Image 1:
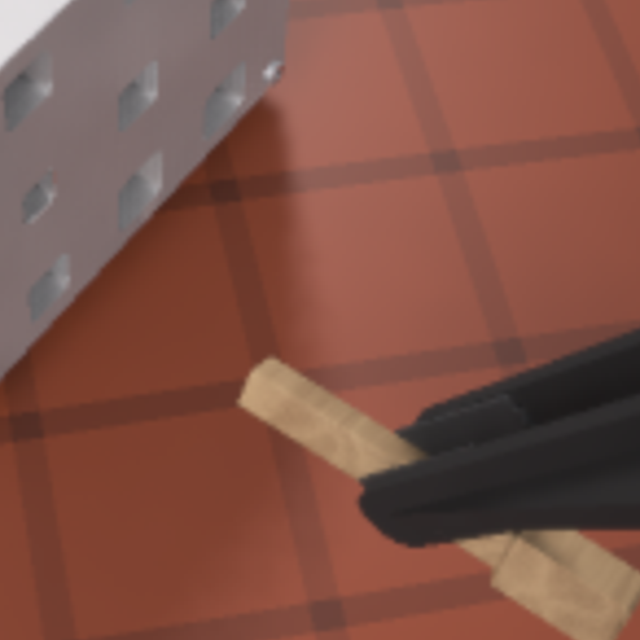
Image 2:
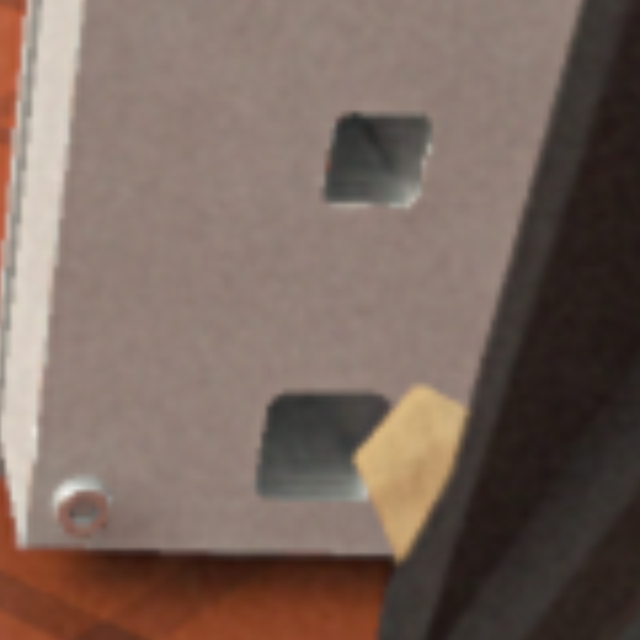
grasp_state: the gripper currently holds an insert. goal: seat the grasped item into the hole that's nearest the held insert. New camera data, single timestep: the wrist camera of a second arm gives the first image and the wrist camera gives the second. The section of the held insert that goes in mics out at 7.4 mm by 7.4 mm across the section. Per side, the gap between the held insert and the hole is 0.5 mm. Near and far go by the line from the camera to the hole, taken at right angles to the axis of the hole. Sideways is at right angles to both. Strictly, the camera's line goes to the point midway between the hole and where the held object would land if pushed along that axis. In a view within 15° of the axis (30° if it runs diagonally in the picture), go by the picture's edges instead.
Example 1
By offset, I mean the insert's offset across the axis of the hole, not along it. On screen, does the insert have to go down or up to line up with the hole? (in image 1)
Up
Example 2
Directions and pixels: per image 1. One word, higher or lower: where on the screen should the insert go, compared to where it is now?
higher
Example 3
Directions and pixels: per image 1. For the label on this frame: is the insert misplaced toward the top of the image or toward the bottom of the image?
Bottom
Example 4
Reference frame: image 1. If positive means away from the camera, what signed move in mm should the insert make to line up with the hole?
+3.4 mm
